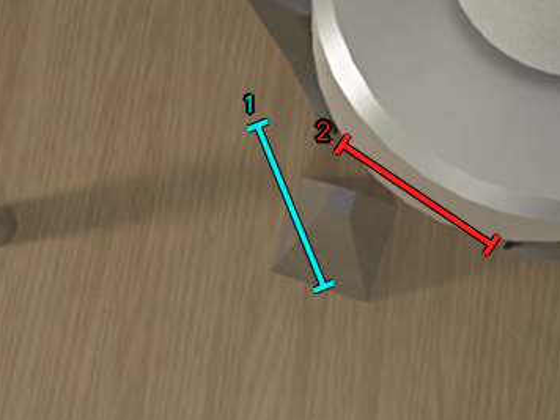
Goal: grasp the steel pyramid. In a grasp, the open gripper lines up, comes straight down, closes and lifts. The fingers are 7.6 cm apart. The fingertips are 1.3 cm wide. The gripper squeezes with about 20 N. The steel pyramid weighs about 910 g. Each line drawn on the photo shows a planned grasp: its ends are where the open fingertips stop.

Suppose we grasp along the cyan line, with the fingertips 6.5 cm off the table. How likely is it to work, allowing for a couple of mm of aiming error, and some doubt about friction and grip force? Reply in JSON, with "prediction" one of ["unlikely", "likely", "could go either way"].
{"prediction": "unlikely"}
